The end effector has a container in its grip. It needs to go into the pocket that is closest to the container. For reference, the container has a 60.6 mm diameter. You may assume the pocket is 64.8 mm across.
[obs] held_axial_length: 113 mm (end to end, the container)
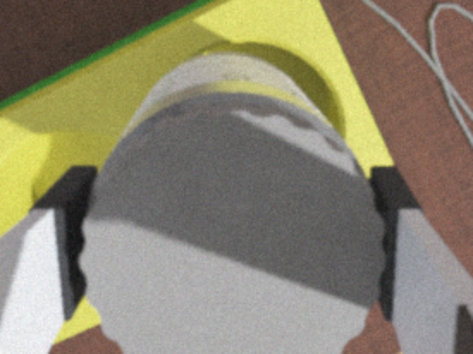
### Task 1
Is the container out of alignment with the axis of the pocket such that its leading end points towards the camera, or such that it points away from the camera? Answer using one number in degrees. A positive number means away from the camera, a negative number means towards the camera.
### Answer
5

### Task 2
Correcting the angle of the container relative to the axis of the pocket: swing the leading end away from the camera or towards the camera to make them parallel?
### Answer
Towards

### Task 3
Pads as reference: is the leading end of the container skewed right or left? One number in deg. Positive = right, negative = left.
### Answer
-4

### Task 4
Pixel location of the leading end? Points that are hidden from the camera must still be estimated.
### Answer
(225, 140)

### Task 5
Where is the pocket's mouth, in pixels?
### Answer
(249, 134)

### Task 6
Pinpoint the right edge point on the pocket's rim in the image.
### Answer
(339, 149)

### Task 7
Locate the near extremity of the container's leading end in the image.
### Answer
(238, 58)

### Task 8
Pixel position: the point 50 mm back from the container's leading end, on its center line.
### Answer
(229, 177)

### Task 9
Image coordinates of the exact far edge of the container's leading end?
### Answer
(214, 217)

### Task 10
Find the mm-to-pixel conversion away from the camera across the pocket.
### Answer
2.7

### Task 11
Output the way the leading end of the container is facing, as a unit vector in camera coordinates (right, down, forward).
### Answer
[-0.08, -0.26, 0.96]

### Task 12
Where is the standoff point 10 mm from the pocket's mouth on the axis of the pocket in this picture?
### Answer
(249, 142)

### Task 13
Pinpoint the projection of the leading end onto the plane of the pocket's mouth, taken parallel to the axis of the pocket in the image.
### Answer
(227, 134)

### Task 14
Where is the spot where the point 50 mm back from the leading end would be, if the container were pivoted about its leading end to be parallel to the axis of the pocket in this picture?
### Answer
(215, 189)
